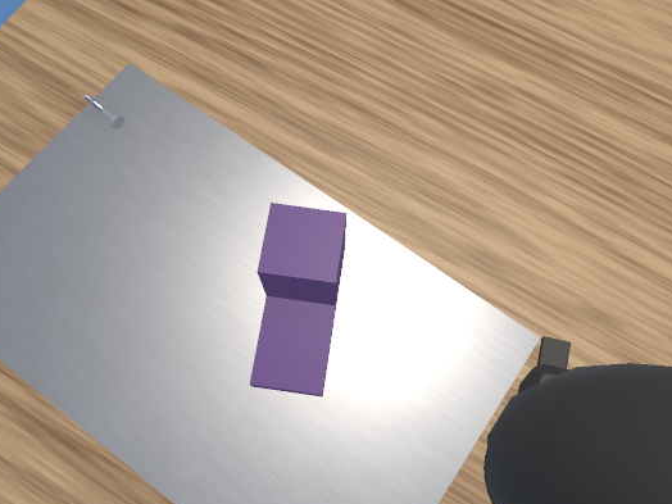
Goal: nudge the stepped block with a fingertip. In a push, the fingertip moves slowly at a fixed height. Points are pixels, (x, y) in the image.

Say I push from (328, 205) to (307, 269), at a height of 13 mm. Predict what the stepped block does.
It slides along with almost no turn.
